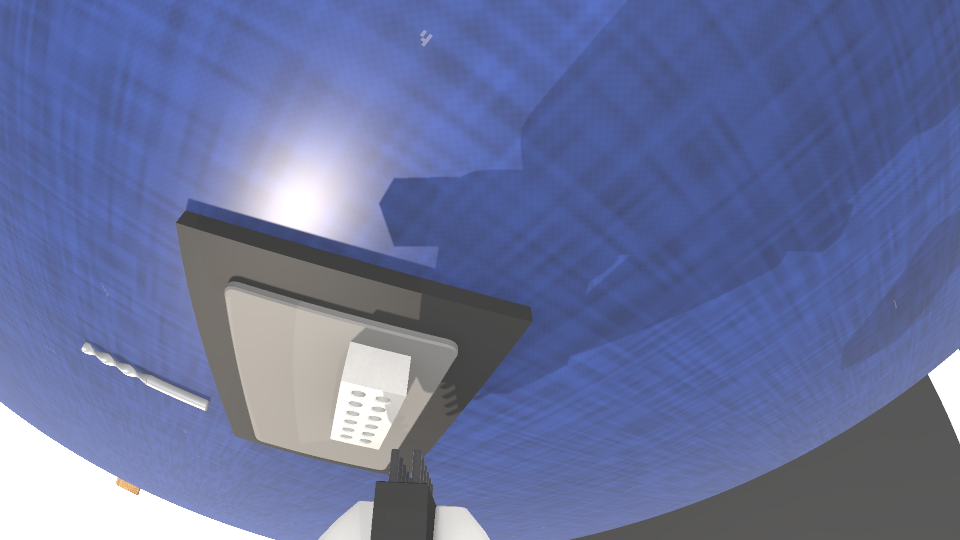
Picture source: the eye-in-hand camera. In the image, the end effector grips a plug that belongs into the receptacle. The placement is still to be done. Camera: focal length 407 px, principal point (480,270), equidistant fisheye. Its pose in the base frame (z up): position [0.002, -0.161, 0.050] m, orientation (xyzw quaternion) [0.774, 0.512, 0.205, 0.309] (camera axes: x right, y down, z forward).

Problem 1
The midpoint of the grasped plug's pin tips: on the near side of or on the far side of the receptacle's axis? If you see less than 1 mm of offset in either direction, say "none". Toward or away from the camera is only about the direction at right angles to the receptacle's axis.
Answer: Far side

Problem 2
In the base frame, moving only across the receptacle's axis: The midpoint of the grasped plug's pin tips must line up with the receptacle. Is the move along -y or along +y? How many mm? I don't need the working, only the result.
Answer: -y, 3 mm

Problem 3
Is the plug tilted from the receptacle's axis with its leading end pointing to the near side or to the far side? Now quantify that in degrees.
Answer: Far side, 2°

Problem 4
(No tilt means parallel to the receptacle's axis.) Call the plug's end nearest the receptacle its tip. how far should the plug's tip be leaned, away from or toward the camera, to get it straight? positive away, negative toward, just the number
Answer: -2°

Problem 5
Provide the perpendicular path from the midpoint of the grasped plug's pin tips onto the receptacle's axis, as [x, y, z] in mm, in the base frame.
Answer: [-19.4, -2.8, 0.0]

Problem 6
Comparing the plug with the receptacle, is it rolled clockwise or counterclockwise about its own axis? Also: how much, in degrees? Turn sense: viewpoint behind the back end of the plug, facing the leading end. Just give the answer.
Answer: Counterclockwise, 21°

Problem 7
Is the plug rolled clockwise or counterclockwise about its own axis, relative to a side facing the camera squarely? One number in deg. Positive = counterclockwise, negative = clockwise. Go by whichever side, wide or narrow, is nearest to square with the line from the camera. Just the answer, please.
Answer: 9

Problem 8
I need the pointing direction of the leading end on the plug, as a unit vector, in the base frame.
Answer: [0.02, -0.03, -1.00]

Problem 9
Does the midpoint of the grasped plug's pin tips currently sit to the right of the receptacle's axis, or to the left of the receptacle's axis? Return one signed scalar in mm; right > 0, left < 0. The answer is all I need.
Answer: 14

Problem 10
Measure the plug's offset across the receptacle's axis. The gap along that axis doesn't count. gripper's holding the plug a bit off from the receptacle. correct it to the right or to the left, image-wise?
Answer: to the left

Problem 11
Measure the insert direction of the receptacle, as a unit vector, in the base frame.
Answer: [0.00, 0.00, -1.00]

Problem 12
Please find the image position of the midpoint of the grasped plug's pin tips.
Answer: (414,469)

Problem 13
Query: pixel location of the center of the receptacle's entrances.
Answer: (362,421)

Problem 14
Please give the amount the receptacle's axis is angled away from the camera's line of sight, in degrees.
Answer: 66°

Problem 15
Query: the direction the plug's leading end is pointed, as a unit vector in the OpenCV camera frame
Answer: [-0.02, -0.67, 0.74]

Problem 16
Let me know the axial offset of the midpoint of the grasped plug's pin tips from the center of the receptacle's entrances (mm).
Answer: 5 mm

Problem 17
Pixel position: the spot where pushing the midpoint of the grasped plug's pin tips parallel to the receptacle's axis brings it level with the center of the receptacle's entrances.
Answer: (415,450)

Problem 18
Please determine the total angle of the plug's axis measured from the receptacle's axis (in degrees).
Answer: 2°
